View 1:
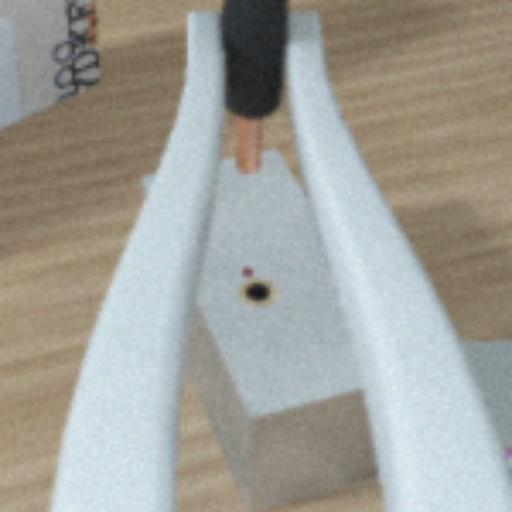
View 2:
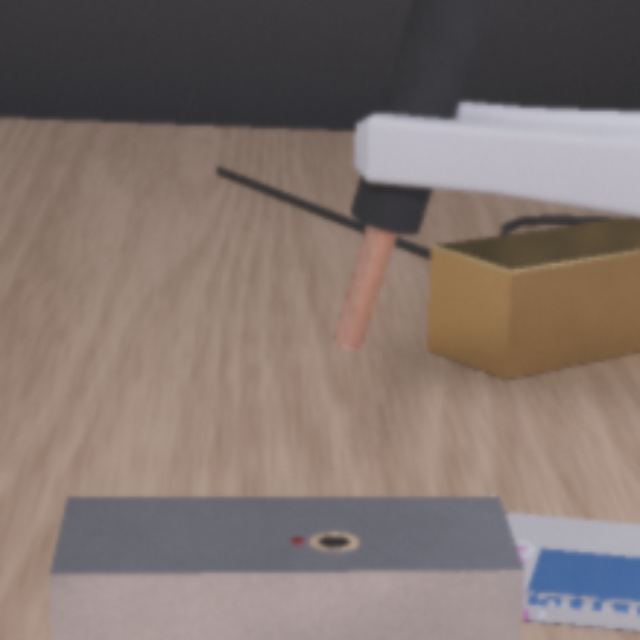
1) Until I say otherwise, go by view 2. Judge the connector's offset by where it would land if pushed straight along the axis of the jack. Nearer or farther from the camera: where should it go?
farther
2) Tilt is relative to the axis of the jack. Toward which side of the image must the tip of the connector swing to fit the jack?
Right
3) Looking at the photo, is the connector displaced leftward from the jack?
No
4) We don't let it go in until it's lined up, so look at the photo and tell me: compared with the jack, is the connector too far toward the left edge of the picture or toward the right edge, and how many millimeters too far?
Toward the right edge, 1.1 mm
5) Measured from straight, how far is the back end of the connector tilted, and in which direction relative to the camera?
4°, toward the camera
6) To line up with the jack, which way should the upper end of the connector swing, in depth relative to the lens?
Away from the lens
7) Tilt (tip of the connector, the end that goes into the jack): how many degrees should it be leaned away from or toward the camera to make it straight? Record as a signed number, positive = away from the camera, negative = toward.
-4°
